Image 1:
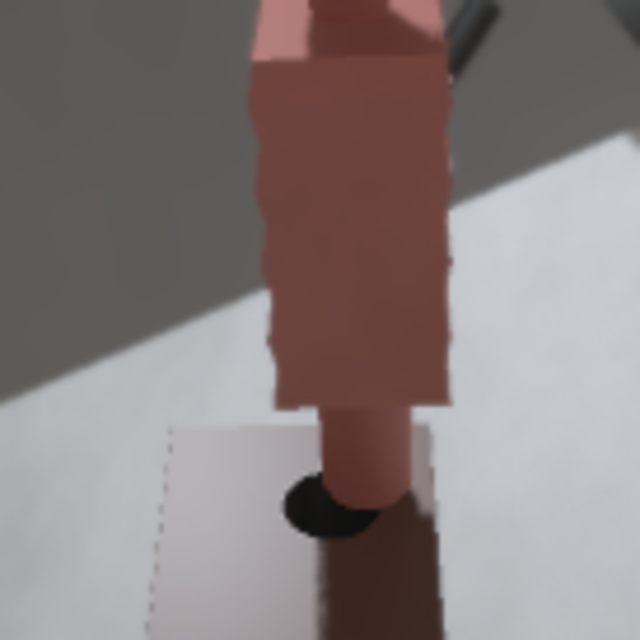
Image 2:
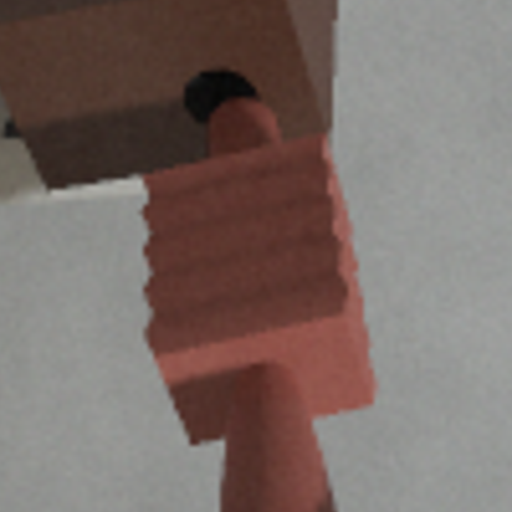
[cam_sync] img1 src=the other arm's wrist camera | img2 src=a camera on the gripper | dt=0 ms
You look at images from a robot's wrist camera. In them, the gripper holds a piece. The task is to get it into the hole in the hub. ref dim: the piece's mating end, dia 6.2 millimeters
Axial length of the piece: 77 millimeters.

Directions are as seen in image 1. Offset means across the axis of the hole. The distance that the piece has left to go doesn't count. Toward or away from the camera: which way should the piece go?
Toward the camera
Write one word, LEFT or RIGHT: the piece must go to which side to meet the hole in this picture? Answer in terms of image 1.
LEFT
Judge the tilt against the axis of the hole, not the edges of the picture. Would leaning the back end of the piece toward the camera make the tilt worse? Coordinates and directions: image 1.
No
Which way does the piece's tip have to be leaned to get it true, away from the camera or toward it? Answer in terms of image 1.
Away
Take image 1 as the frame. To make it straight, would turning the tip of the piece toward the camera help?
No
